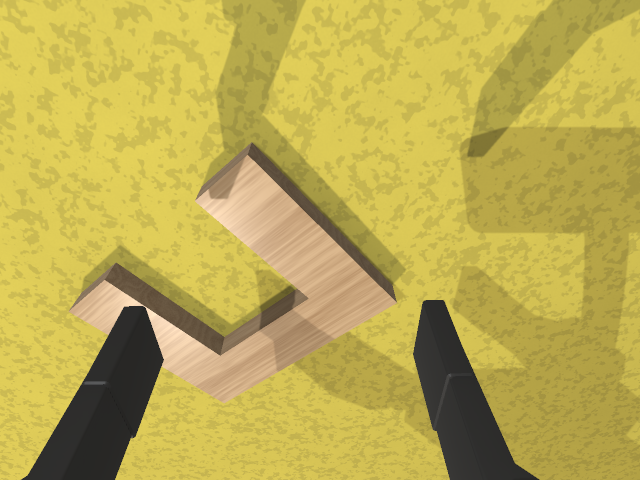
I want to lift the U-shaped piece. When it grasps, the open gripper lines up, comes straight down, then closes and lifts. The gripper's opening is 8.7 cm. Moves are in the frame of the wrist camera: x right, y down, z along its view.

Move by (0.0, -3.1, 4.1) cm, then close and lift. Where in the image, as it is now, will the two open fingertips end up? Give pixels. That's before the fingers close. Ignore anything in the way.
(194, 241) and (393, 237)

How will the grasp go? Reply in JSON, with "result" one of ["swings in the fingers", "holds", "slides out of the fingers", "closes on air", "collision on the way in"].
{"result": "holds"}

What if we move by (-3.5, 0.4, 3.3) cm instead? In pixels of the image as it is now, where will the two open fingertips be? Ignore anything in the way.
(105, 325) and (314, 321)

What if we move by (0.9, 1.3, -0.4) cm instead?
(178, 377) and (447, 371)

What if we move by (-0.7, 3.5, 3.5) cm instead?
(173, 397) and (381, 392)

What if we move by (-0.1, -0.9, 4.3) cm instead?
(192, 290) and (390, 286)

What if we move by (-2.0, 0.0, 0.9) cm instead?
(110, 328) and (355, 322)

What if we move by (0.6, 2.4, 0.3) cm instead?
(176, 401) and (431, 395)

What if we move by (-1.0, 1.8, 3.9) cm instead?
(170, 355) and (372, 350)

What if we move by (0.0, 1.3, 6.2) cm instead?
(208, 331) and (386, 327)
